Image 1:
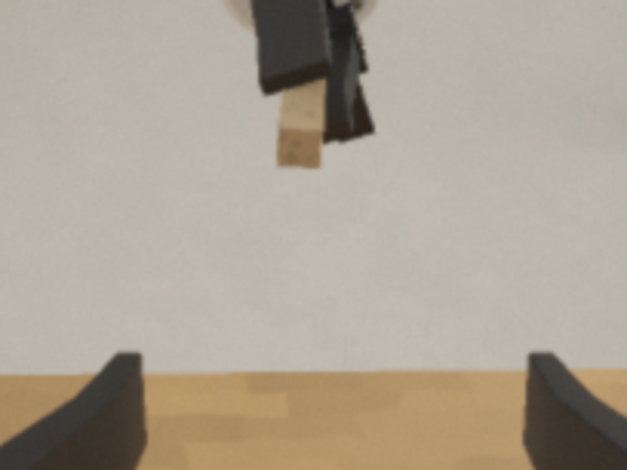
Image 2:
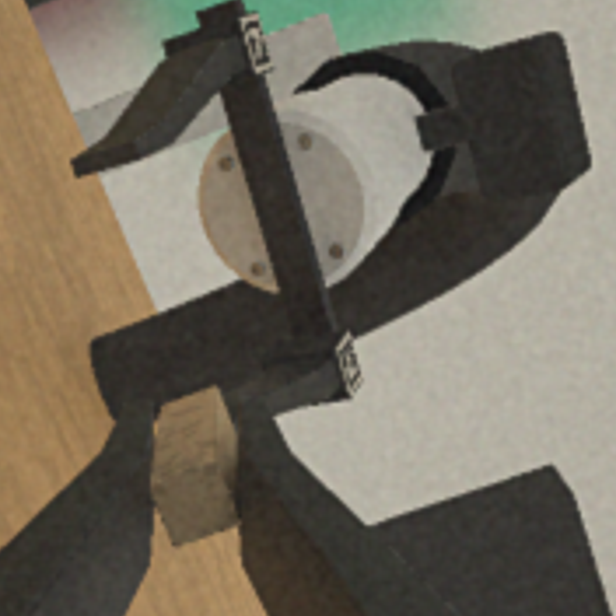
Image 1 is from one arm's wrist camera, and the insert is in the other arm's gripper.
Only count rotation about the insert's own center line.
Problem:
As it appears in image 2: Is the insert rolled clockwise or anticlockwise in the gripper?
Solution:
Anticlockwise

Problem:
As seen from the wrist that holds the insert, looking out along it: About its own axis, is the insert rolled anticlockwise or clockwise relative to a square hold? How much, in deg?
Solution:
Anticlockwise, 21.4 deg

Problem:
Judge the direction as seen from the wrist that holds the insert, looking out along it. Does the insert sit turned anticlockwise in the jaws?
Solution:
Yes

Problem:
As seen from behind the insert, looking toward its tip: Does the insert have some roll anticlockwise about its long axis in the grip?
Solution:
Yes

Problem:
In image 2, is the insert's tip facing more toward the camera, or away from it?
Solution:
Away
